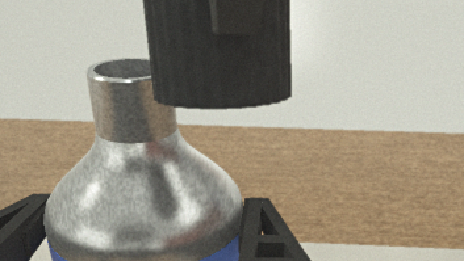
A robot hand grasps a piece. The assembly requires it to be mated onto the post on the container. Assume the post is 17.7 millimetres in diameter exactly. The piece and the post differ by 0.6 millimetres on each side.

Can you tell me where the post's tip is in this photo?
[129, 68]
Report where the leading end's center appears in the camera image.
[224, 95]
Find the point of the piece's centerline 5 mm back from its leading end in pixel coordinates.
[222, 67]
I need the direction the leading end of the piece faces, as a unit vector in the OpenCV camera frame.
[0.00, 0.91, 0.41]
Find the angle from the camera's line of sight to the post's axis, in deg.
74
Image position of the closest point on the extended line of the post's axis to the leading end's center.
[128, 55]
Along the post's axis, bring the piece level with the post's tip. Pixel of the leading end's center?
[224, 110]
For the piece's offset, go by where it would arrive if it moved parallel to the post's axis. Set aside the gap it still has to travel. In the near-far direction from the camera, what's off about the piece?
It's too near the camera.
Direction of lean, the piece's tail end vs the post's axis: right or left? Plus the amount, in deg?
1 deg left
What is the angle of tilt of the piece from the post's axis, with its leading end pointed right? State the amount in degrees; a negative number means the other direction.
1
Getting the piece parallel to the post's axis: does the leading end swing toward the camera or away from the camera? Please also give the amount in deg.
8 deg away
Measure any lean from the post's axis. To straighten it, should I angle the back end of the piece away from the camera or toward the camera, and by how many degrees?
Toward the camera, 8 degrees
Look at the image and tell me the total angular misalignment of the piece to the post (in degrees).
8
